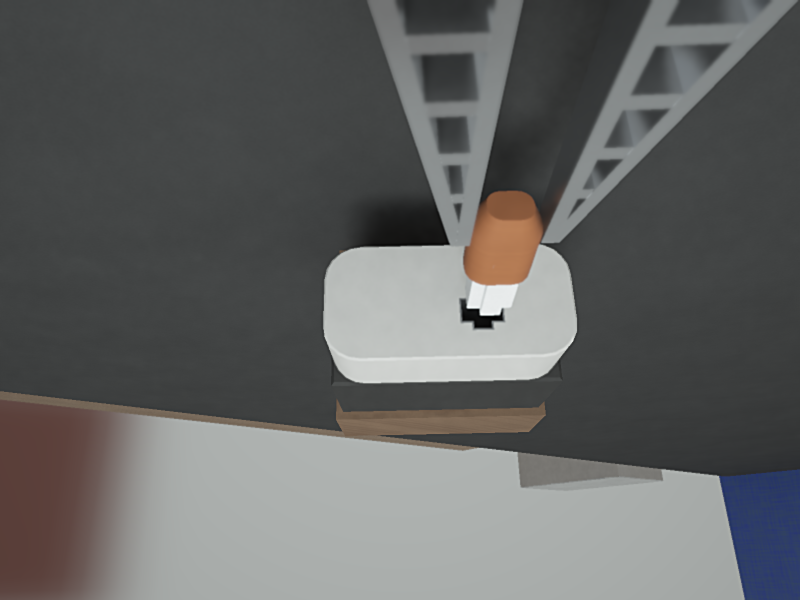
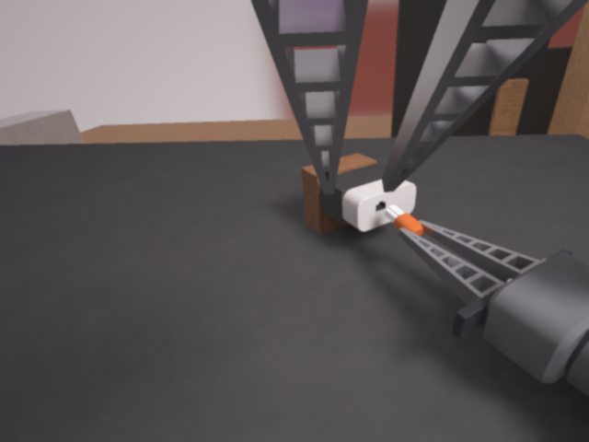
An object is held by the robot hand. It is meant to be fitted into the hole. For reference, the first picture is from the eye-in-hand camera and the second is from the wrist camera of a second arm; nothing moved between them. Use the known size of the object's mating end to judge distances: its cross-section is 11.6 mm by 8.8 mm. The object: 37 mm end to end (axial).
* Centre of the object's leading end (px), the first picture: (487, 297)
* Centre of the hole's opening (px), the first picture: (481, 310)
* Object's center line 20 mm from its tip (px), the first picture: (498, 253)
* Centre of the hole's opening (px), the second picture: (380, 206)
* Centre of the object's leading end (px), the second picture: (389, 210)
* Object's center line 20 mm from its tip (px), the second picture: (404, 222)
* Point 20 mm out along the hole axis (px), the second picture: (395, 214)
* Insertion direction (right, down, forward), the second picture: [-0.48, -0.40, 0.78]
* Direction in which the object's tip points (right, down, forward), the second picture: [-0.46, -0.56, 0.70]
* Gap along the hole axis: 13 mm
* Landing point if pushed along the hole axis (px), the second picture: (380, 205)
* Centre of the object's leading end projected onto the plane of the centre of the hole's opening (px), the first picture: (482, 314)
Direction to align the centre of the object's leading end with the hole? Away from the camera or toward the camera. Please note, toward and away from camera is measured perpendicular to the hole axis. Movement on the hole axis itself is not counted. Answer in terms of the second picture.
Away
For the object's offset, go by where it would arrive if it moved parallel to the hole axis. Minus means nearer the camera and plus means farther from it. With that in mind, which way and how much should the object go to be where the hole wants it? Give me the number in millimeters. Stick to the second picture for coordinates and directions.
+1 mm
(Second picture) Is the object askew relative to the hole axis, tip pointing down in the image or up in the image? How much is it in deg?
Up, 8.9°
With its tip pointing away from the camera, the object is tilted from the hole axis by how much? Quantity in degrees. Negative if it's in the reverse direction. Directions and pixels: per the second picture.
-4.7
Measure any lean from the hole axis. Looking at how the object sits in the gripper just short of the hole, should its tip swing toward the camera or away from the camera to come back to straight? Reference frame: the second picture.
Its tip should swing 4.7° away from the camera.
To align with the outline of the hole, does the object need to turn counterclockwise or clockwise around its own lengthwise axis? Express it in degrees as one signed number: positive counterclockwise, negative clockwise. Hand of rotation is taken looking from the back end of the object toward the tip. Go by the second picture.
-0.9
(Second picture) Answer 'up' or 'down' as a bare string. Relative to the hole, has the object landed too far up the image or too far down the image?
up
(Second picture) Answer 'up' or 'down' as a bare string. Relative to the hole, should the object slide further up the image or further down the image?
down
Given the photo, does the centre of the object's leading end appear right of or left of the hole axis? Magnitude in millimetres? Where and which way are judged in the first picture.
0 mm
